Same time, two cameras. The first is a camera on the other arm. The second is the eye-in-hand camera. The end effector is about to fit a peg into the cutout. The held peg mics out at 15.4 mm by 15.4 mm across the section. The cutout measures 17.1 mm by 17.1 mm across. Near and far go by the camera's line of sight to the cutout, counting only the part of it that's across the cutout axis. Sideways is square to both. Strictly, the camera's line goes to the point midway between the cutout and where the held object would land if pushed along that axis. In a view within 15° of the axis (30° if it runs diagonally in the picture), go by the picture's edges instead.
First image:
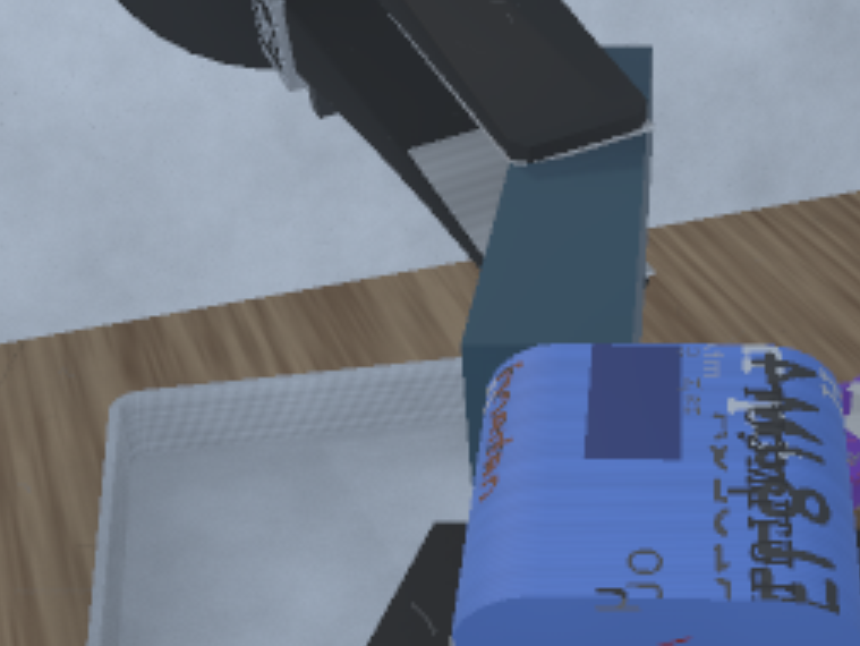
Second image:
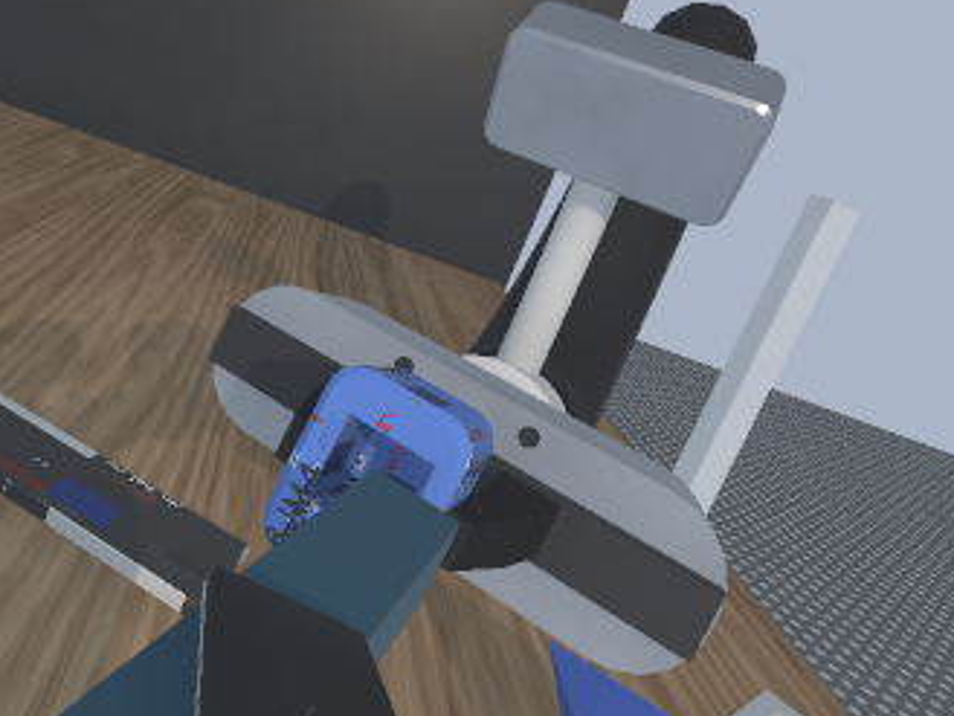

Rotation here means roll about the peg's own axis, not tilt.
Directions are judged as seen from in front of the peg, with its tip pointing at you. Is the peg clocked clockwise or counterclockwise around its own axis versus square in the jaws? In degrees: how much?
0°
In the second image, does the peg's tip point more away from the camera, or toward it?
away
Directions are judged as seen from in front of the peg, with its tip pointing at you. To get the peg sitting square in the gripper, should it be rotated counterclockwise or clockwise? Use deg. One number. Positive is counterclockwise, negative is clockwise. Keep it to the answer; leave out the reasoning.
0
